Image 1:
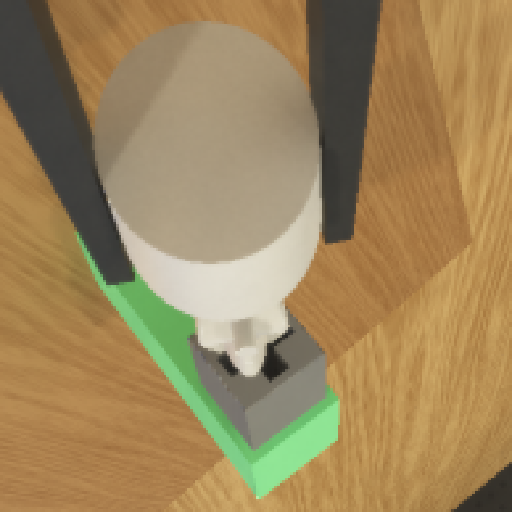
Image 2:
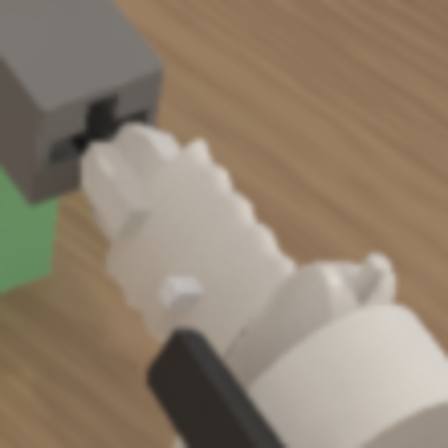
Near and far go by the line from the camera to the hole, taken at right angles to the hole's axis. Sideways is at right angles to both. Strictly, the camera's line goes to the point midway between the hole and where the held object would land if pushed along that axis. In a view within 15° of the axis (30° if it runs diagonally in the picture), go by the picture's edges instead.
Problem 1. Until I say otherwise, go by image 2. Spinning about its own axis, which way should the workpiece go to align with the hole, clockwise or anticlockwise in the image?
It should go anticlockwise.
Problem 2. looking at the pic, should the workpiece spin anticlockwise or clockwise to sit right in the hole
anticlockwise
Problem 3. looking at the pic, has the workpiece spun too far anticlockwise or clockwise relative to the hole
clockwise
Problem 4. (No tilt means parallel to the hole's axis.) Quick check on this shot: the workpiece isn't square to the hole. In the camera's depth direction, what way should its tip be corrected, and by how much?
Away from the camera, 2°
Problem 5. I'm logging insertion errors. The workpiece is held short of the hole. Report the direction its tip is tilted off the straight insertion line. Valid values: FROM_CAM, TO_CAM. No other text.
TO_CAM
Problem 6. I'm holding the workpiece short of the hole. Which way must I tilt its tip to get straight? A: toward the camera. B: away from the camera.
B
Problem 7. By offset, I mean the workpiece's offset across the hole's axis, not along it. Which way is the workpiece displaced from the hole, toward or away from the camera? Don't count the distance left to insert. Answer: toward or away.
away
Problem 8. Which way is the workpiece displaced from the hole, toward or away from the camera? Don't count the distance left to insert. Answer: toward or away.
away
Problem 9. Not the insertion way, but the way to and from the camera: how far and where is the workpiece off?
2.1 mm too far from the camera
